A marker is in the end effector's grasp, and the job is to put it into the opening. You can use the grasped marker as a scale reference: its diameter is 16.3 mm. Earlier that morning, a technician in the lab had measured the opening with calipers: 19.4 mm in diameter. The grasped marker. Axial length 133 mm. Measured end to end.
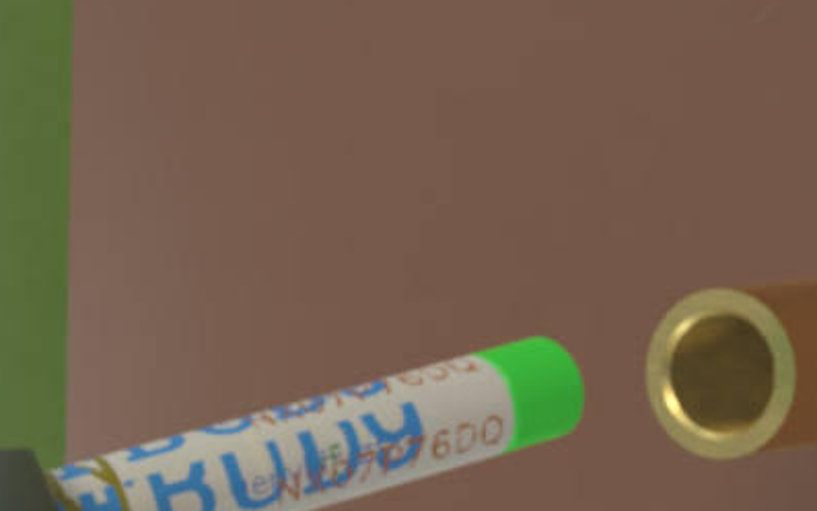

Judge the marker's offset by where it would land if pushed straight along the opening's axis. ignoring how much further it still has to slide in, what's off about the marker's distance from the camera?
it's too far

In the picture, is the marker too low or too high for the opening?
It's too high in the picture.

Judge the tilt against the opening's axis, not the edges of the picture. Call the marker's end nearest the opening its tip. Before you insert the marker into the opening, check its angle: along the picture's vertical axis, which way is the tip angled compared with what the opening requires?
Up

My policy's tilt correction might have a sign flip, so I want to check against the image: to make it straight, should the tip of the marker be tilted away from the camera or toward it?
The tip should be tilted away from the camera.

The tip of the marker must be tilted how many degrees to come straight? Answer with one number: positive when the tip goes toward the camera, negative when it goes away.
-2°
